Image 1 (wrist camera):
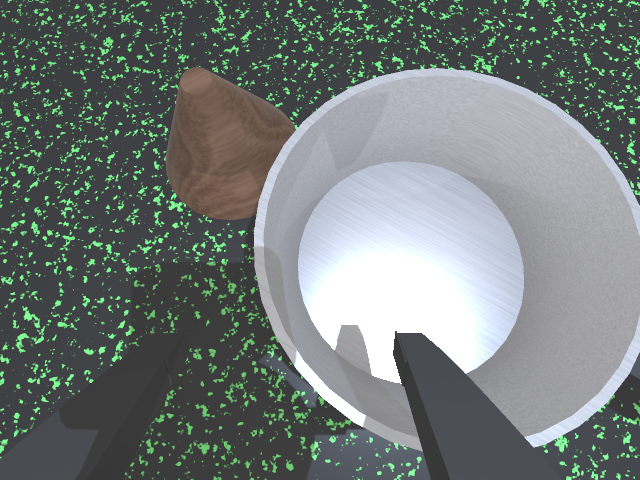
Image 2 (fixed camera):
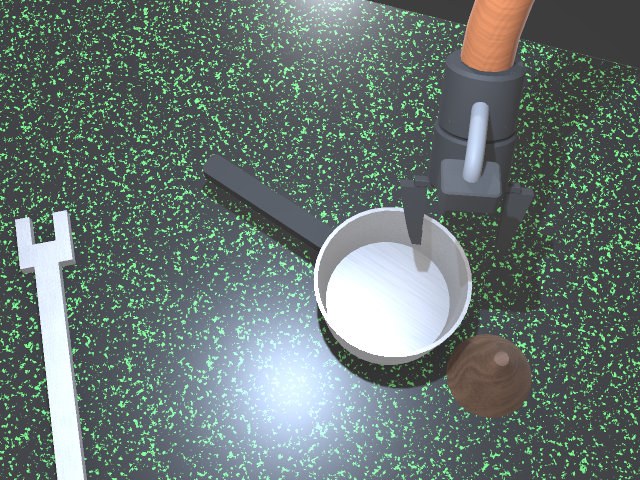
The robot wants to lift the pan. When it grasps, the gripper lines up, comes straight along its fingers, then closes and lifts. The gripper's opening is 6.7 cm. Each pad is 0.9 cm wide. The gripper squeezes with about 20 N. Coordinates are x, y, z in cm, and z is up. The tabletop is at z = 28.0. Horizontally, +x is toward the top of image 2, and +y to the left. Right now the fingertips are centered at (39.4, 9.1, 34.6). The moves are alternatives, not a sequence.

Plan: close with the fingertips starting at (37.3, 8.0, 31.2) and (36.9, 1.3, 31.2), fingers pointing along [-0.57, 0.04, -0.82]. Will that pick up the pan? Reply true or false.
false

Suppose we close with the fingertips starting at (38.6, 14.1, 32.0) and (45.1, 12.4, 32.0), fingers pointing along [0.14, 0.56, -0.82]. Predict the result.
It swings in the fingers, since they grip too far from its center of mass.
